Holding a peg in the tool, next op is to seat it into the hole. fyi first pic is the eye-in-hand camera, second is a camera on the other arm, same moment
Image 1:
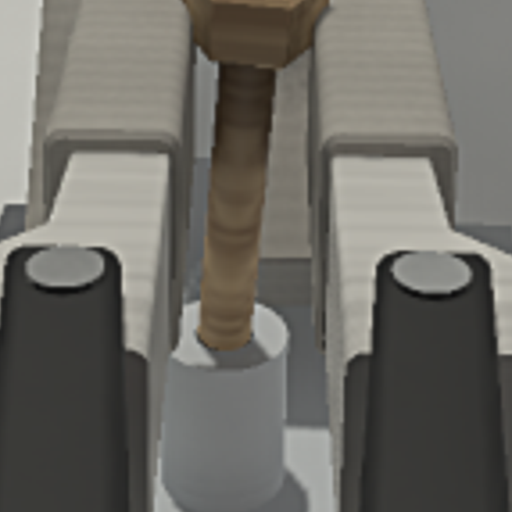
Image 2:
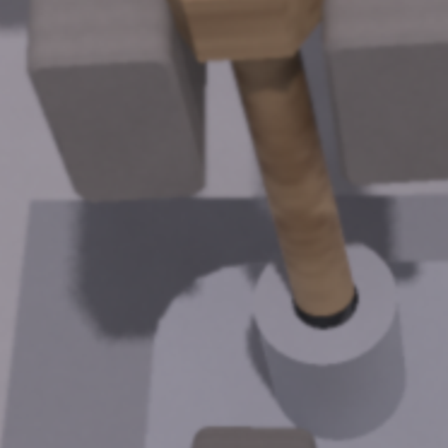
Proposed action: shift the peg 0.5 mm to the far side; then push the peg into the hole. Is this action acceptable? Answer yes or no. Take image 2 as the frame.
No. That move goes the wrong way. Tilt the peg's rear end 2° right and 9° to the near side, pivoting on its bottom. Shift the peg 0.5 mm to the near side. Then slide it straight in.
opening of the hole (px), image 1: [224, 333]
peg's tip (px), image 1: [224, 331]
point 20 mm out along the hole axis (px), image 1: [226, 138]
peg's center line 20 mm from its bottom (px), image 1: [240, 154]
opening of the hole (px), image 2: [325, 299]
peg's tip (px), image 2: [324, 290]
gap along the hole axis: 0.6 mm
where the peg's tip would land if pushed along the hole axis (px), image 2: [324, 294]
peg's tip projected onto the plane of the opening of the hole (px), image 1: [224, 336]
